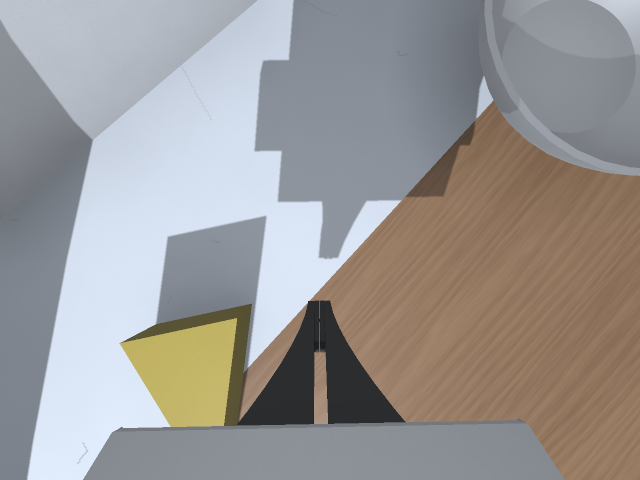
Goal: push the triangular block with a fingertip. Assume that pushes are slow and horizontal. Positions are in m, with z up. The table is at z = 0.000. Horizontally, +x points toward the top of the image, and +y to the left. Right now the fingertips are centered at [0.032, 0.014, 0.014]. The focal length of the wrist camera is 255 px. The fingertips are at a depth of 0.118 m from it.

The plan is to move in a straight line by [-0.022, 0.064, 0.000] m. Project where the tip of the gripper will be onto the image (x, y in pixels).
[180, 353]

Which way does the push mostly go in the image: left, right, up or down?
left

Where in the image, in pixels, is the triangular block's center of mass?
[203, 372]

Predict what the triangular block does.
It slides, and turns counterclockwise by about 40° (seen from above).

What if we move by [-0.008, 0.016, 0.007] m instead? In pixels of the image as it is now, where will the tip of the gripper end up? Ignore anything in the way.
[282, 327]

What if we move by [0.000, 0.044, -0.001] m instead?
[225, 305]
